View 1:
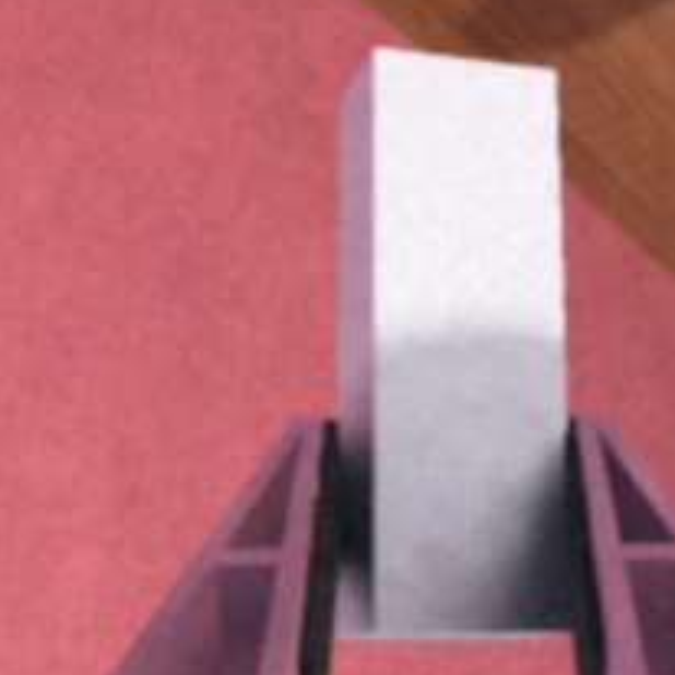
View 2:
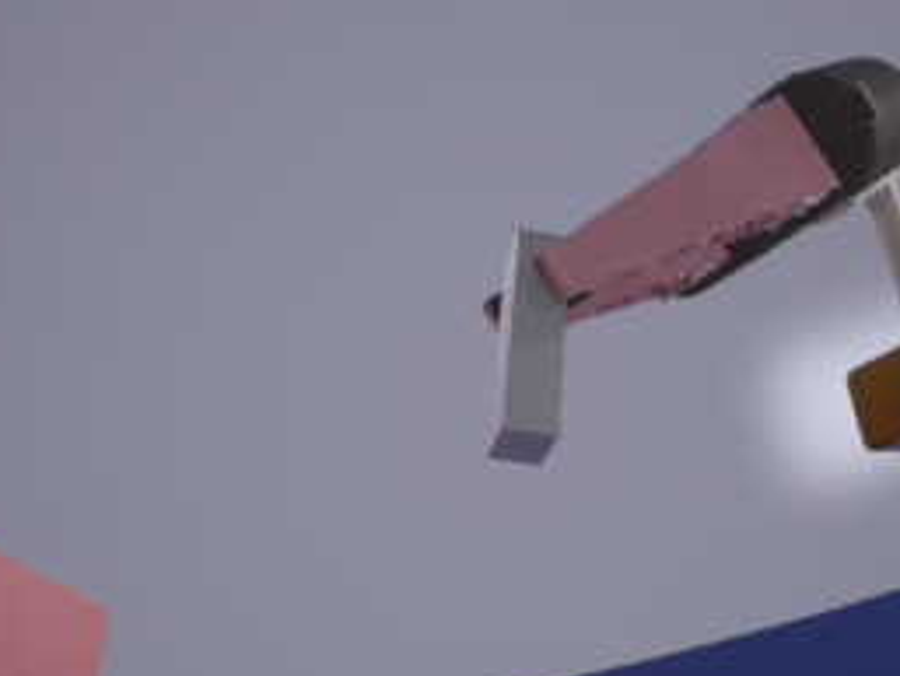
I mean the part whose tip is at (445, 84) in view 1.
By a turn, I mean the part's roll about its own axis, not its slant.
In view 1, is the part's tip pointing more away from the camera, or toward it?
away
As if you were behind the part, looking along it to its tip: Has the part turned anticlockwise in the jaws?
no
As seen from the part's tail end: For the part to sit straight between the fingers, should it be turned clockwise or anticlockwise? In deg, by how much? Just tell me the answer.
anticlockwise, 19 degrees
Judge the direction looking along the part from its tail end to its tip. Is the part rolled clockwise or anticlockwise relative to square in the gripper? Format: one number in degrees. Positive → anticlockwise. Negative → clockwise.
-19
